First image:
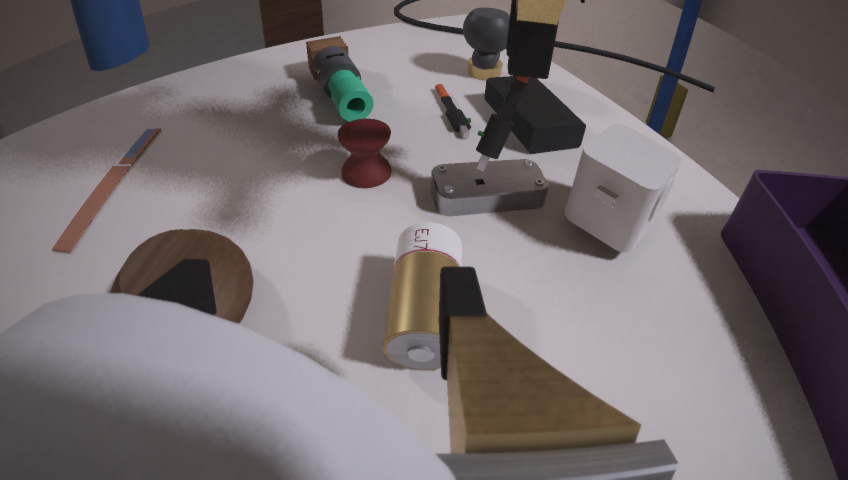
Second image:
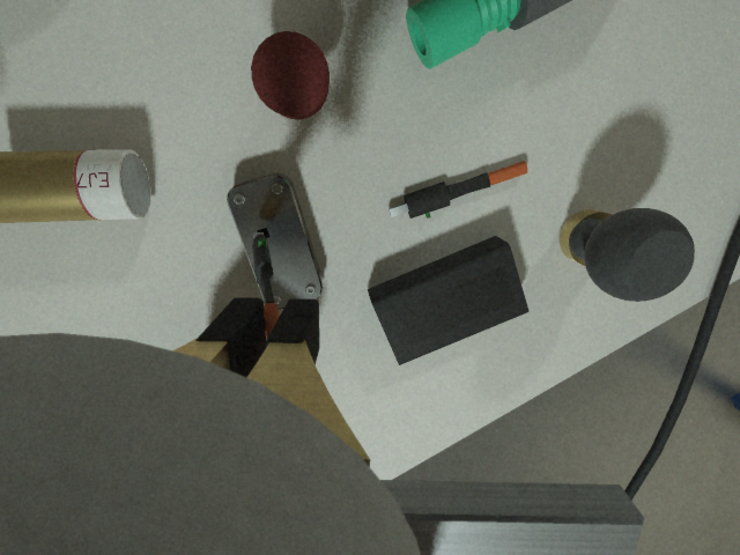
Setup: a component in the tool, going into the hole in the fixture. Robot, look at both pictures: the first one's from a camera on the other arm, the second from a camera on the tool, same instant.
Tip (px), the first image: [479, 168]
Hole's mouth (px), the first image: [479, 181]
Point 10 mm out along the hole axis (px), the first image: [482, 165]
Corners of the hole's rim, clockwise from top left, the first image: [474, 179], [482, 178], [485, 184], [476, 184]
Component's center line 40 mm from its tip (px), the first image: [515, 92]
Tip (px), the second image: [258, 236]
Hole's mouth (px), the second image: [263, 233]
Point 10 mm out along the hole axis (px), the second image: [260, 239]
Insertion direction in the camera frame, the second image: [-0.10, -0.32, 0.94]
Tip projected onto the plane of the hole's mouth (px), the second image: [261, 231]
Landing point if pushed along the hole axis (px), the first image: [478, 182]
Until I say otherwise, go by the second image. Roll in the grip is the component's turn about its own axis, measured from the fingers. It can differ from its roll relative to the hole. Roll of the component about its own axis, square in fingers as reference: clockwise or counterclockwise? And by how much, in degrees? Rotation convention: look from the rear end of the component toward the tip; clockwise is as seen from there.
Can't tell exactly from this view: somewhere between 20° clockwise and 11° counterclockwise. A closer look or another angle would help.
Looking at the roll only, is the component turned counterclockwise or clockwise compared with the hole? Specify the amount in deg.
Unclear from this view: somewhere between 29° clockwise and 2° counterclockwise. A closer look or another angle would help.
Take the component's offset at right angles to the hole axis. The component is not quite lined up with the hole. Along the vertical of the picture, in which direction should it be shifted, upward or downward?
Downward
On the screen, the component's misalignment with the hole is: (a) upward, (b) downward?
(a) upward
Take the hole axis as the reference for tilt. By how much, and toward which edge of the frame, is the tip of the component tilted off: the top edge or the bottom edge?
17° toward the top edge
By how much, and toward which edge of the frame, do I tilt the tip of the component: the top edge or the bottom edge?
17° toward the bottom edge
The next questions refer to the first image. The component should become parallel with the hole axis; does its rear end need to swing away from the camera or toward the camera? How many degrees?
Toward, 13°
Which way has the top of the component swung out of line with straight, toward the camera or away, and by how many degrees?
Away from the camera, 13°
